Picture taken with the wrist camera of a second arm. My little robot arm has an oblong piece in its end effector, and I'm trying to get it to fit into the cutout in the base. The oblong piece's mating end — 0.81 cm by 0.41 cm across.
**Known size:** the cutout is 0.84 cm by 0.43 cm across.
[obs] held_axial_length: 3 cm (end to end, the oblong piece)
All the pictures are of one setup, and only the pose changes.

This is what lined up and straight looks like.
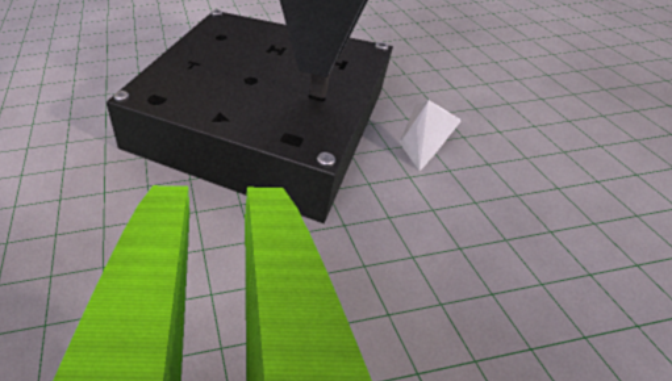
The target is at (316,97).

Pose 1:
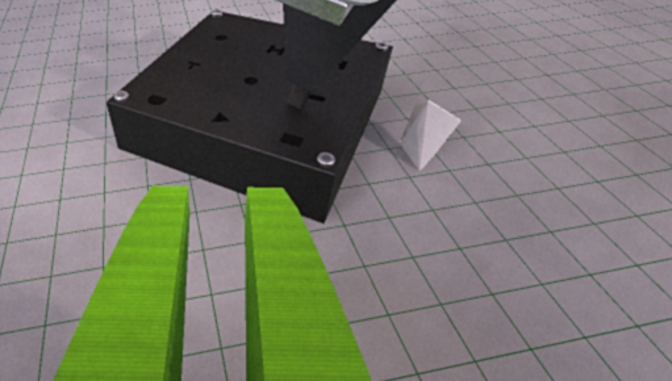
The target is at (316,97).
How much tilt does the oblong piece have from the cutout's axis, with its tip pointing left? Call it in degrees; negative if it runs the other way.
+17
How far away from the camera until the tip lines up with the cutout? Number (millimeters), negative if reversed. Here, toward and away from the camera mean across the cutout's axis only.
+8
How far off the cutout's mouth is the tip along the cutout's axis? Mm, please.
1 mm

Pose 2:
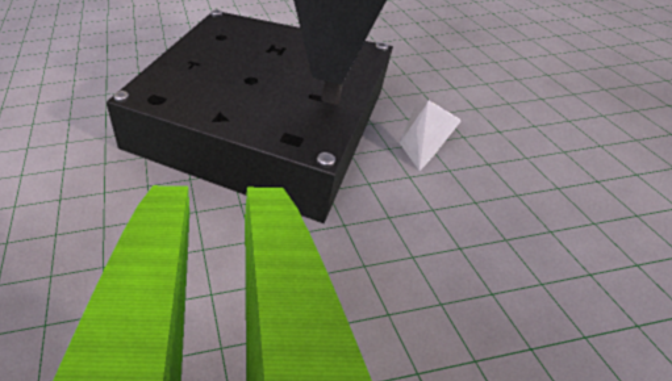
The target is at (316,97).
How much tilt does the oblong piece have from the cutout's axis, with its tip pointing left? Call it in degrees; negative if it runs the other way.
0
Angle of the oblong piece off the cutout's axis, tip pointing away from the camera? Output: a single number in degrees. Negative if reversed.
0
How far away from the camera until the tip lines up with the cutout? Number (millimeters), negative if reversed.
+4
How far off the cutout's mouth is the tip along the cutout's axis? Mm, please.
2 mm

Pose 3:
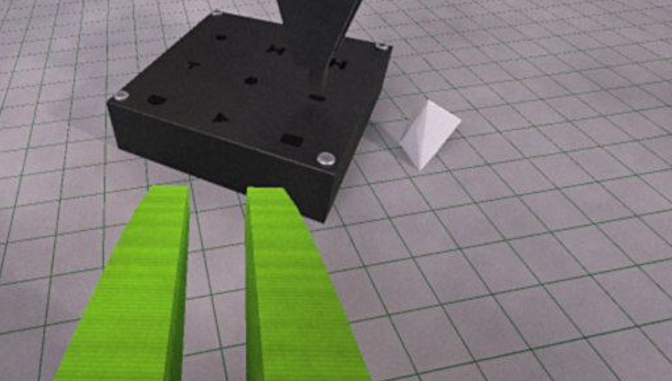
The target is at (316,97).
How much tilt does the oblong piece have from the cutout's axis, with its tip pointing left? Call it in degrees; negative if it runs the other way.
-1
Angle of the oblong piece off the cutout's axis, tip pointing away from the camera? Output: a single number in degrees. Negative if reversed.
+2
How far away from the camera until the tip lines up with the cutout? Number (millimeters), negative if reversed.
+2
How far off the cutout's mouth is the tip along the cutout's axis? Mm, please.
7 mm

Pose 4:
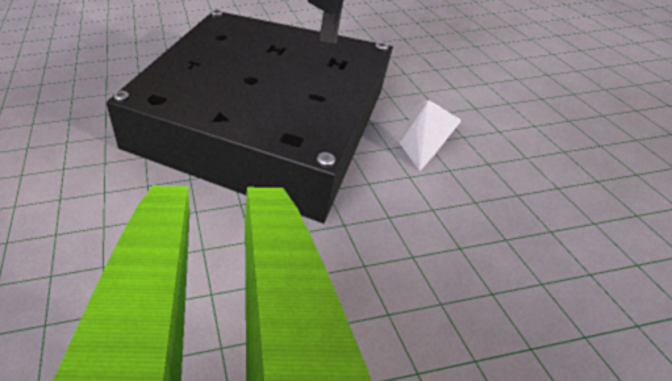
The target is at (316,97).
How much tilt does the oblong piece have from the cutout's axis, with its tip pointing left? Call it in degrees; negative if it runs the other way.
0
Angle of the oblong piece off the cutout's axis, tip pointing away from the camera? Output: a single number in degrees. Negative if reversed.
-20
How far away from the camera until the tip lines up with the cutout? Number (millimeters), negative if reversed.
-5
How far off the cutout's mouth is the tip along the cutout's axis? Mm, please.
27 mm

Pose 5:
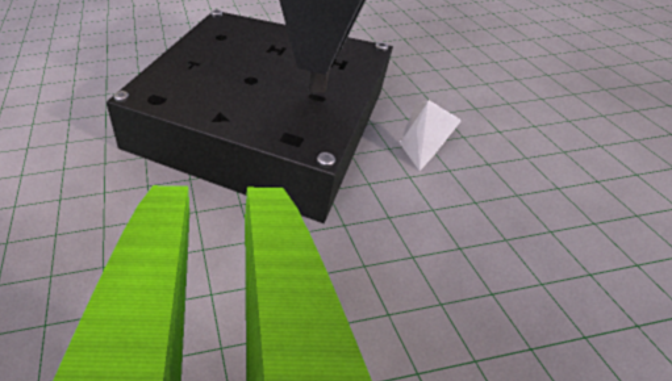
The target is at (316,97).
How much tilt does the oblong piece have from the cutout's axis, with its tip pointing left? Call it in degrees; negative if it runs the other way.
0
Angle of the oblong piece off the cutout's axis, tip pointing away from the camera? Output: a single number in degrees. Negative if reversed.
0
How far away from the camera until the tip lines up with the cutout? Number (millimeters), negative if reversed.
-3
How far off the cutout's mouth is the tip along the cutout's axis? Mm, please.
3 mm

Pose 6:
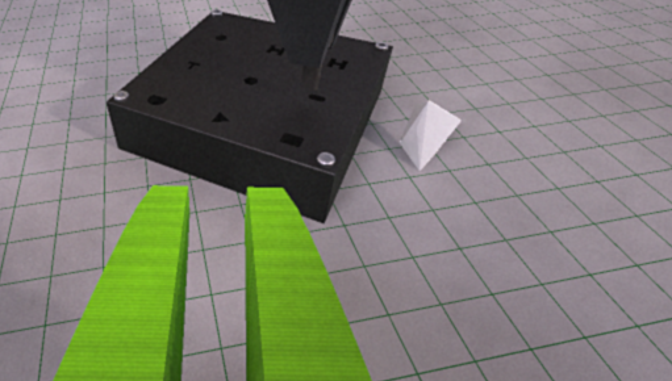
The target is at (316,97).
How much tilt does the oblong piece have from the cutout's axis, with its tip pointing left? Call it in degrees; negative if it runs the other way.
+1
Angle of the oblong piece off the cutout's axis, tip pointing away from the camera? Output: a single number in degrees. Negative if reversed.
0
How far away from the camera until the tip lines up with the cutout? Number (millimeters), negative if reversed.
+3
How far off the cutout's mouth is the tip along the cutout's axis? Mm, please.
8 mm
